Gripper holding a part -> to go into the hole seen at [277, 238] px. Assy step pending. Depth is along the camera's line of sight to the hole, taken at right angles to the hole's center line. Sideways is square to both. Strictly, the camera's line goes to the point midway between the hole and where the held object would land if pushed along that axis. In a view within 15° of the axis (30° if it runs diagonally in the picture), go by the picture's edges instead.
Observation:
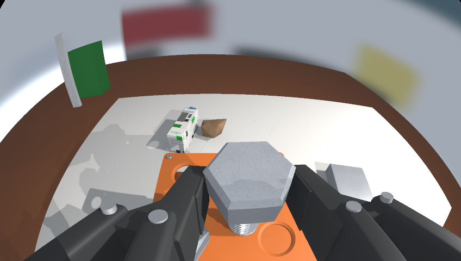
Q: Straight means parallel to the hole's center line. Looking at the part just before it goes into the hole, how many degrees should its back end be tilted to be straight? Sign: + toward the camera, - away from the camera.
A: -3°

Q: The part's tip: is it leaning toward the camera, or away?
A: away

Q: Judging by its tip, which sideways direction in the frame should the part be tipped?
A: Left

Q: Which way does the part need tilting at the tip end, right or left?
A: Left

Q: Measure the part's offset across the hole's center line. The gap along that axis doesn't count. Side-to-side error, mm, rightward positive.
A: -24.4 mm

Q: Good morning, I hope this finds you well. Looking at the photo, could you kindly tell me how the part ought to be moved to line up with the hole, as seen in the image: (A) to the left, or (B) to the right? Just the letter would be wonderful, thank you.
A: B
